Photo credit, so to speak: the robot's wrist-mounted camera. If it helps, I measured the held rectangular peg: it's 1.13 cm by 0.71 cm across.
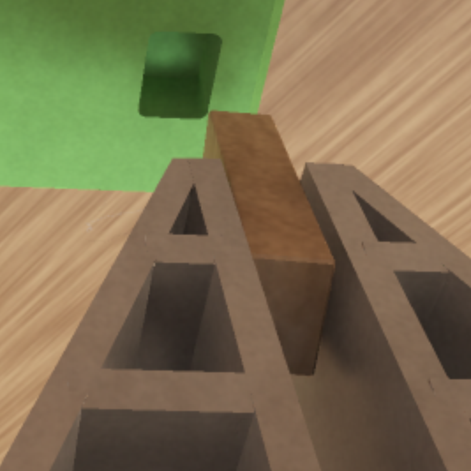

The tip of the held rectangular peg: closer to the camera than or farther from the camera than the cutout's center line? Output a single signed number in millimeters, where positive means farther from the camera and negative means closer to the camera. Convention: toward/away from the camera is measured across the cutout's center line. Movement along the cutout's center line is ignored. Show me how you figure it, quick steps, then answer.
Tip at (233, 158), cutout at (179, 76)
Gap along the axis ≈ 11.3 mm
Pushed straight in, it lands at (219, 95)
Its miss has a component of 26.7 px farther from the camera
Scale that way ≈ 6.47 px/mm
Offset = 26.7 / 6.47 = 4.1 mm
Final answer: 4.1
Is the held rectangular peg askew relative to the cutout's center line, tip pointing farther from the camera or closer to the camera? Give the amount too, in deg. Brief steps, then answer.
Tip at (233, 158)
30 mm back along its center line: (278, 305)
If it were straight, that would be at (286, 383)
The difference has a component of 65.3 px closer to the camera
At about 7.17 px/mm, that's 65.3 / 7.17 = 9.1 mm
Its tail end leans asin(9.1 / 30) = 18° that way, so its tip points farther from the camera
Final answer: 18° farther
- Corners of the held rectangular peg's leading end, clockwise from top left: (208, 109), (272, 114), (258, 205), (196, 200)
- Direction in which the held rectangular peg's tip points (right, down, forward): [0.04, -0.34, 0.94]
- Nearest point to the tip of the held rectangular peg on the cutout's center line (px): (190, 138)
